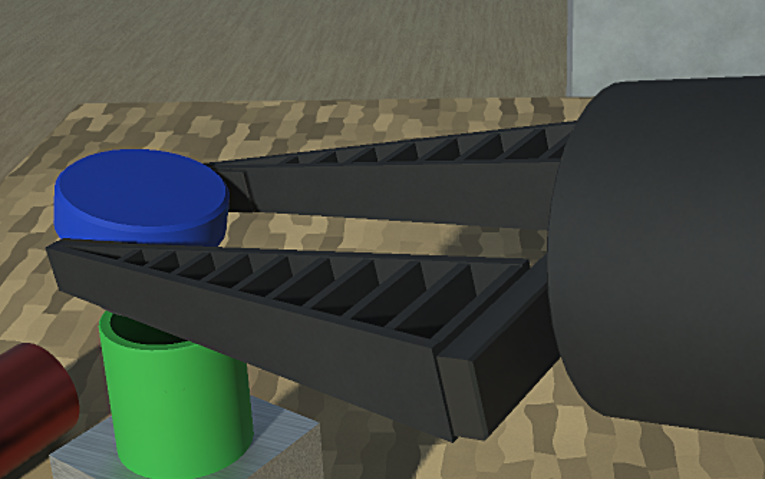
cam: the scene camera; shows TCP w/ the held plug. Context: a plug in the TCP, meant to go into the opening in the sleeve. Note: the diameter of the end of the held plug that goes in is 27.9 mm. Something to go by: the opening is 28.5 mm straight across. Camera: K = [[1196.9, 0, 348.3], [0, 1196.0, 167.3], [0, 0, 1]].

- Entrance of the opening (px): (170, 314)
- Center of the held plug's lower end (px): (136, 292)
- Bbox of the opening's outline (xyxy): [110, 286, 229, 344]
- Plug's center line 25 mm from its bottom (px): (142, 199)
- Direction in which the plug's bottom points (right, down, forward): [-0.13, 0.89, 0.44]
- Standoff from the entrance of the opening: 6.4 mm
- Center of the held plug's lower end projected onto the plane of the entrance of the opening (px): (139, 316)
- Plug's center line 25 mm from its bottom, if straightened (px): (123, 195)

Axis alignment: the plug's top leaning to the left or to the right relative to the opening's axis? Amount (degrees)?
Right, 9.6°

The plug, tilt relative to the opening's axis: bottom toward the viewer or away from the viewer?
Away

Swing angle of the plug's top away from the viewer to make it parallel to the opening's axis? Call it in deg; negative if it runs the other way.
6.7
